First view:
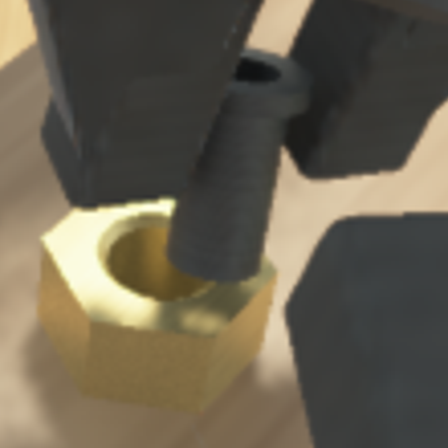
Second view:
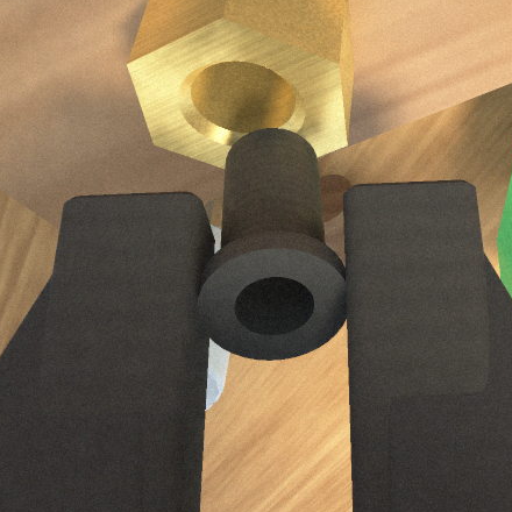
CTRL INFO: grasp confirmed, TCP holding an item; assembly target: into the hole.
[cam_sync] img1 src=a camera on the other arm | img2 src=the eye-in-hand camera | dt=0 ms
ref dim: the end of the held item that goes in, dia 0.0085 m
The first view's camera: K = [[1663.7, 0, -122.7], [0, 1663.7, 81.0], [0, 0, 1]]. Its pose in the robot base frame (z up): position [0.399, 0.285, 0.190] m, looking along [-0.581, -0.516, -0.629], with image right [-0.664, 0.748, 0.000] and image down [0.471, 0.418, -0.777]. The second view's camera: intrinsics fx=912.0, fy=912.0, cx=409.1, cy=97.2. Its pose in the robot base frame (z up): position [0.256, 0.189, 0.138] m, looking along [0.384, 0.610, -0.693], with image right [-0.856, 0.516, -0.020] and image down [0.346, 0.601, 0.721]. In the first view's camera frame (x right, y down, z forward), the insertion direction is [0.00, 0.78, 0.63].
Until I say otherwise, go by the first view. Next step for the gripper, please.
Tilt the item's tail end 17 degrees towards the camera, pivoting on its tip. Move the item 4.7 mm left and 2.5 mm away from the camera. Then guide it straight in.
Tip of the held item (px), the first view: (212, 259)
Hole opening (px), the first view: (159, 255)
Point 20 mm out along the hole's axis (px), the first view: (185, 86)
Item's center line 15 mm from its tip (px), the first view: (239, 104)
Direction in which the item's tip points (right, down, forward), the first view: [-0.08, 0.92, 0.38]
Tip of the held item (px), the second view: (271, 166)
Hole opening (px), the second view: (241, 106)
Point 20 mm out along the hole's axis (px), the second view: (203, 298)
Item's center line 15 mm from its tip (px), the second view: (274, 277)
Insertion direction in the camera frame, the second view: [0.02, -0.72, 0.69]
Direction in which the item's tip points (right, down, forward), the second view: [-0.14, -0.52, 0.84]
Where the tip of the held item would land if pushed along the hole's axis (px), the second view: (276, 140)
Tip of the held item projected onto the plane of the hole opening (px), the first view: (208, 284)
